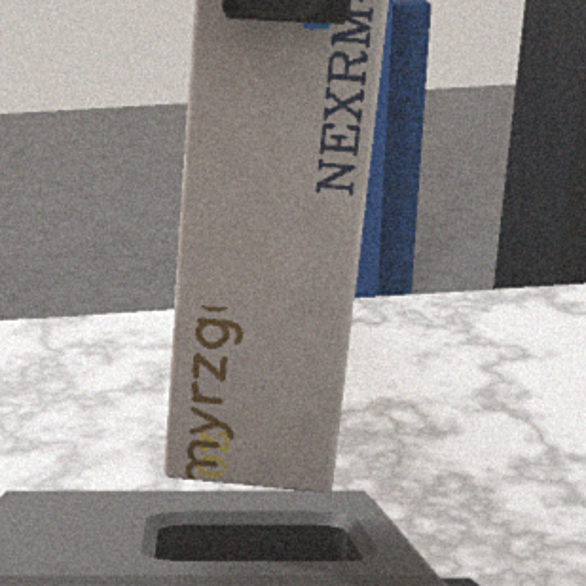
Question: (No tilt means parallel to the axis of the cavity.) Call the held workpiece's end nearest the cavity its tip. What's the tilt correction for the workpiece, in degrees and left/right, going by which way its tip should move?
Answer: 4° right
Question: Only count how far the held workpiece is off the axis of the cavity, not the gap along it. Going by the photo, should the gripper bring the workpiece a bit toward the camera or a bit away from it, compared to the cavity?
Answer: A bit toward the camera, 3 mm.
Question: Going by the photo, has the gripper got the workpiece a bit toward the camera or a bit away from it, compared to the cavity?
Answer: A bit away from the camera, 3 mm.
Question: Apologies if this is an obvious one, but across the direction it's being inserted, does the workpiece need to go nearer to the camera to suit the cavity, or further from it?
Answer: nearer
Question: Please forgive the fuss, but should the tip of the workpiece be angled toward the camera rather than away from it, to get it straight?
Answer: Yes
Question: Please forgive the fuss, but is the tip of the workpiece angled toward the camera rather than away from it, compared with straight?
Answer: No
